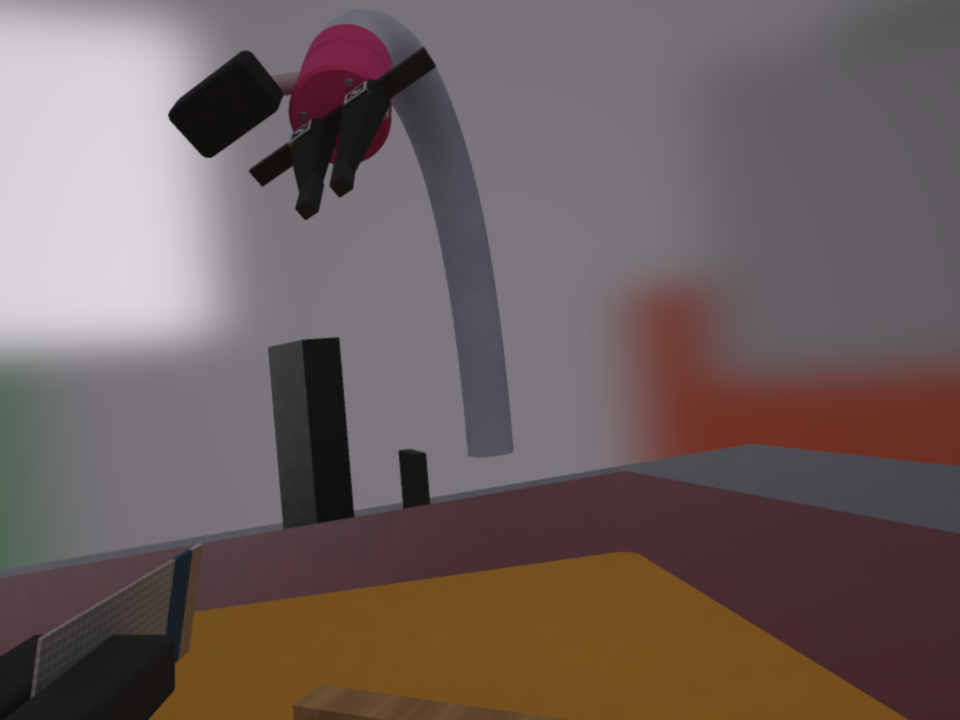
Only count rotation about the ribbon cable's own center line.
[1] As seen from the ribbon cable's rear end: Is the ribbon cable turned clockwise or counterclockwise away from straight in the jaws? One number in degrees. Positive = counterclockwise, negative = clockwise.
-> -8
